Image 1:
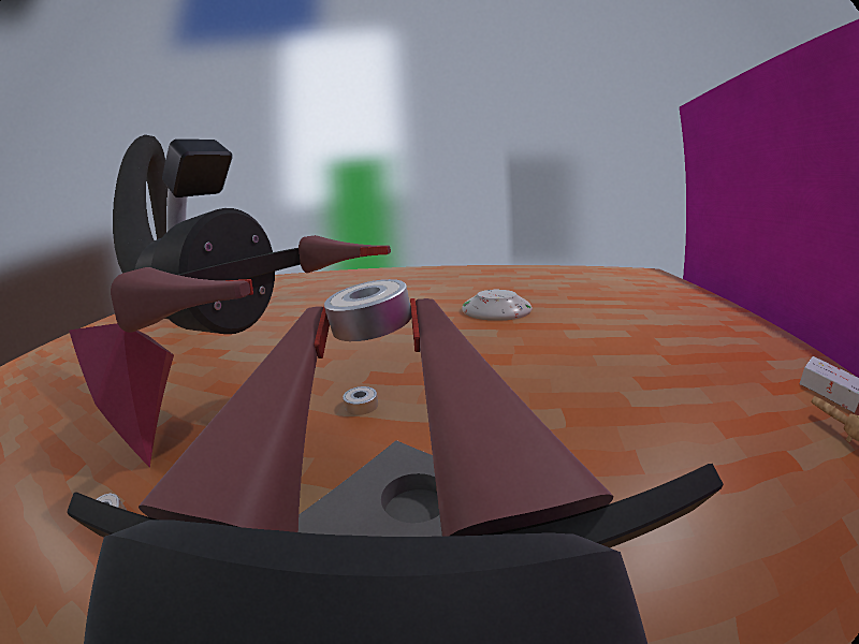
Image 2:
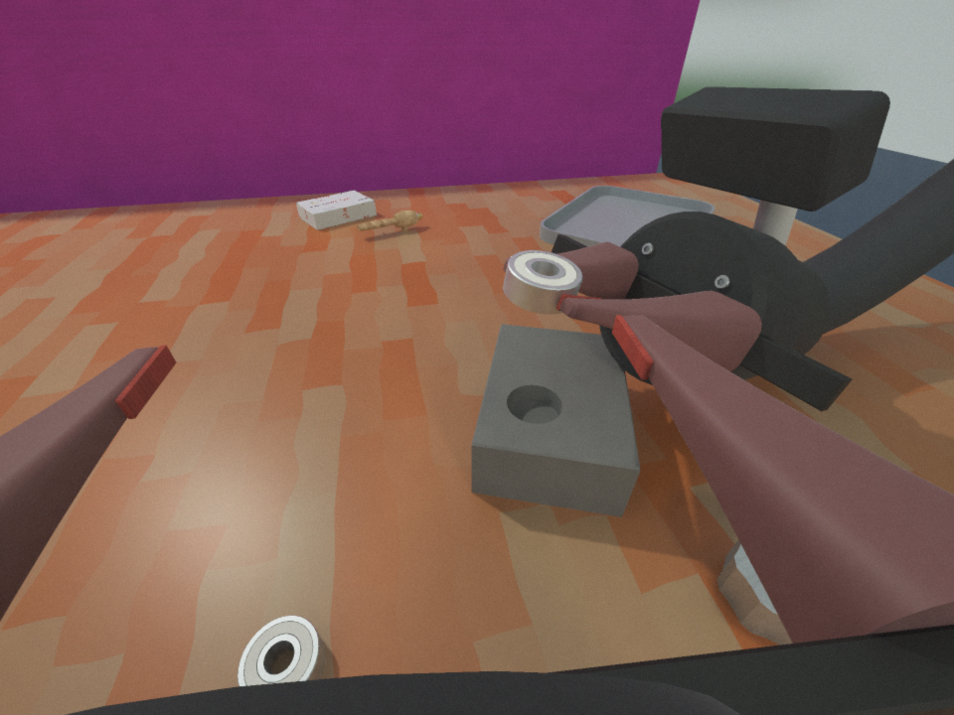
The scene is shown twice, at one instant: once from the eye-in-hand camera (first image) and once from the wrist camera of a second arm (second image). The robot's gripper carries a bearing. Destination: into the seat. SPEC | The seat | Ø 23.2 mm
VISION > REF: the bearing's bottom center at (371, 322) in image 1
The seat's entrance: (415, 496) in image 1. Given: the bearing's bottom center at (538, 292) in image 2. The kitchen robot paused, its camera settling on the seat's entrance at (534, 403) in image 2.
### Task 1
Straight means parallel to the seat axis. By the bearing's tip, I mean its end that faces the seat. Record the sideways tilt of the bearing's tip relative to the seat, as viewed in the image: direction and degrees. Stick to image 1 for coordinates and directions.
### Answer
Right, 7°
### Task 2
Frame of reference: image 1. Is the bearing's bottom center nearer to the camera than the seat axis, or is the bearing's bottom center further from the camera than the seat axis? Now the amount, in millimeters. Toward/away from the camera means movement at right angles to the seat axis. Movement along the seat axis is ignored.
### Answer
further, 10.3 mm
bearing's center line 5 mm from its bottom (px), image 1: (367, 305)
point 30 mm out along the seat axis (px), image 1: (406, 426)
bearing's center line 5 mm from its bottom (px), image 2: (542, 279)
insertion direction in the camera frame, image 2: [0.00, 0.79, 0.61]
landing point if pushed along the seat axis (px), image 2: (524, 422)
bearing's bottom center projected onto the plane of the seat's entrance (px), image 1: (394, 478)
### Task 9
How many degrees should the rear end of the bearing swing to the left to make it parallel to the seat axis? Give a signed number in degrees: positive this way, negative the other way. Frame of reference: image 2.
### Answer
+8
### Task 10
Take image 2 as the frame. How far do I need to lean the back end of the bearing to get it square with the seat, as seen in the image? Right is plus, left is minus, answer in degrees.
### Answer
-8°
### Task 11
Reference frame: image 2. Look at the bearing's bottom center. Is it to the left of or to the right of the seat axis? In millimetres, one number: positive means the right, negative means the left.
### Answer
-3.0
